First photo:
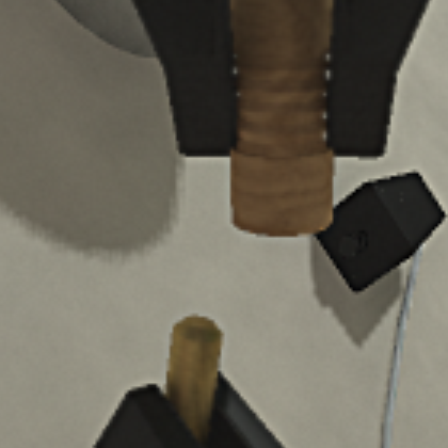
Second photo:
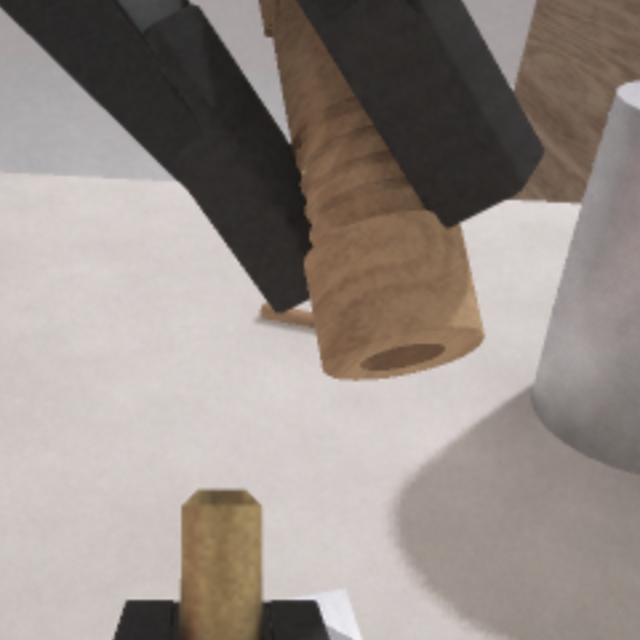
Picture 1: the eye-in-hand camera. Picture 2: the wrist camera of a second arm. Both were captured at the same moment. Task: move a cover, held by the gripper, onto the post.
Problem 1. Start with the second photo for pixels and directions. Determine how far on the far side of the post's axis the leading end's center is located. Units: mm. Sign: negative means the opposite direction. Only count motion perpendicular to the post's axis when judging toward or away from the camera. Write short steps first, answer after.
The second photo: leading end at (402, 357), post at (221, 489)
The first photo: leading end at (281, 221), post at (199, 321)
Let g be the gap along the axis, d the offset away from the second photo's camera, and s the offset to the right in the second photo
s ≈ 18.0 mm
In the second photo it looks 13.4 mm out along the axis: 1.0 g - 0.01 d = 13.4
In the first photo it looks 10.9 mm across the axis (right is positive): -0.65 d + 0.76 s = 10.9
Solving: g = 13.4 mm, d = 4.3 mm
So: 4.3

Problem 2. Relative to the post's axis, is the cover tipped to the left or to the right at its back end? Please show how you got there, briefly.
Leading end at (402, 357)
20 mm back along its center line: (367, 178)
If it were straight, that would be at (398, 167)
The difference has a component of 29.6 px to the left
At about 9.7 px/mm, that's 29.6 / 9.7 = 3.1 mm
Its back end leans asin(3.1 / 20) = 9° that way, so its leading end points to the right
So: Left

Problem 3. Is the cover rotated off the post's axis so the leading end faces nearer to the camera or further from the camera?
Nearer

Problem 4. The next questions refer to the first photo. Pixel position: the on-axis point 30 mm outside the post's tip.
(227, 118)

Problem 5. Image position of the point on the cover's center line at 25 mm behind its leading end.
(281, 52)

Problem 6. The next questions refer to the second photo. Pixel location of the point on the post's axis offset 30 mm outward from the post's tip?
(221, 190)

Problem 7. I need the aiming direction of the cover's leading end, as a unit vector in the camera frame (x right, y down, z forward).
[0.14, 0.97, -0.19]

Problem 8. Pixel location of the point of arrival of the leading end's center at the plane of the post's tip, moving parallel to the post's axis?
(404, 489)

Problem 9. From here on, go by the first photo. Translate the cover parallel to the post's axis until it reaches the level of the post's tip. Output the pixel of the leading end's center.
(268, 299)
